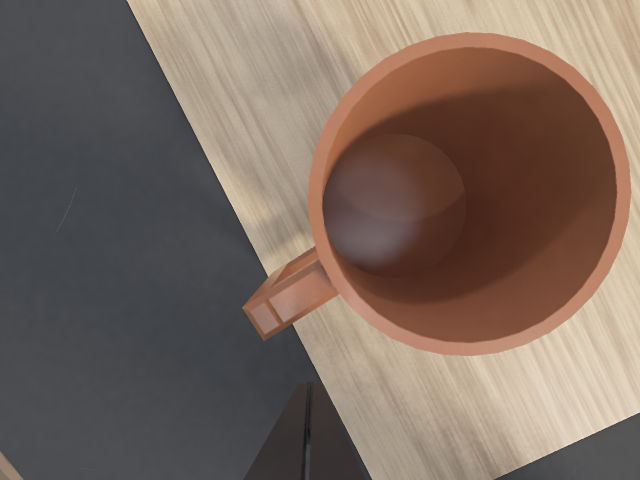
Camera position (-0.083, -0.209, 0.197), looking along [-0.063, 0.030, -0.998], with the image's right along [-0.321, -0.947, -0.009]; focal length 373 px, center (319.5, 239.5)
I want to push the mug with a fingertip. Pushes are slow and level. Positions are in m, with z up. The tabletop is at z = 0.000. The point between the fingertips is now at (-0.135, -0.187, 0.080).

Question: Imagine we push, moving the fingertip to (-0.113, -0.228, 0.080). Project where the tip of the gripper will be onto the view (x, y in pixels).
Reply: (411, 287)

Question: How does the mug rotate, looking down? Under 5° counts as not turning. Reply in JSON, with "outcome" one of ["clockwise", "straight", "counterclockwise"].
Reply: {"outcome": "counterclockwise"}
